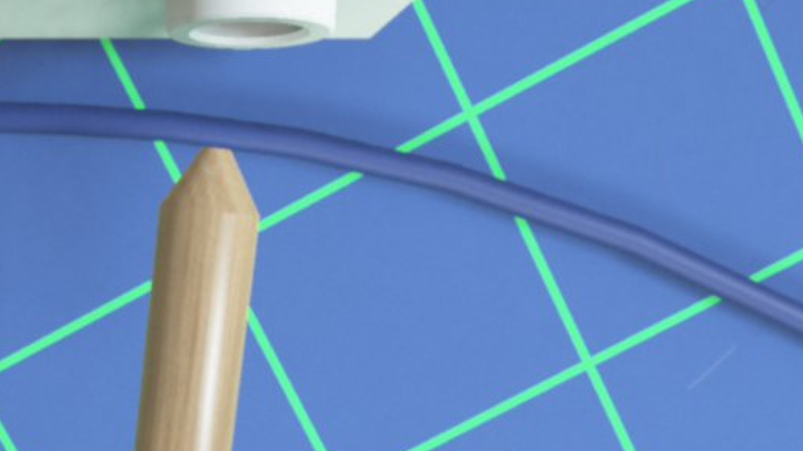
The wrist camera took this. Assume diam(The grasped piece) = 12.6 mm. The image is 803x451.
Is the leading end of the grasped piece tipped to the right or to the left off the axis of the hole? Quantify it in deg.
6 degrees right

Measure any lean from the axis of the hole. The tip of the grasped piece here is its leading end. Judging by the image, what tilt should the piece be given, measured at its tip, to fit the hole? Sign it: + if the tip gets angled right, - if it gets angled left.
-6°

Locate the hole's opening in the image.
(249, 34)

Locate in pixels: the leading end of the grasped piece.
(216, 149)

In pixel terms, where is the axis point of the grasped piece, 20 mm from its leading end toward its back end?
(197, 309)

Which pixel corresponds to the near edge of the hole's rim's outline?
(250, 22)

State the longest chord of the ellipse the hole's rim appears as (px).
109

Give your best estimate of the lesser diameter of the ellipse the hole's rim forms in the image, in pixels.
21

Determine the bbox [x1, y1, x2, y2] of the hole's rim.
[195, 23, 303, 43]

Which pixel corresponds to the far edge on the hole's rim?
(248, 44)

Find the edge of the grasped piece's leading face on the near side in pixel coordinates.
(215, 148)

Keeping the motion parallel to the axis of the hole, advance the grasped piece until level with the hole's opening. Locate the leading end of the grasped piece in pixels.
(217, 37)

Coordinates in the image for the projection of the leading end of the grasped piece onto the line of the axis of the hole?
(247, 147)
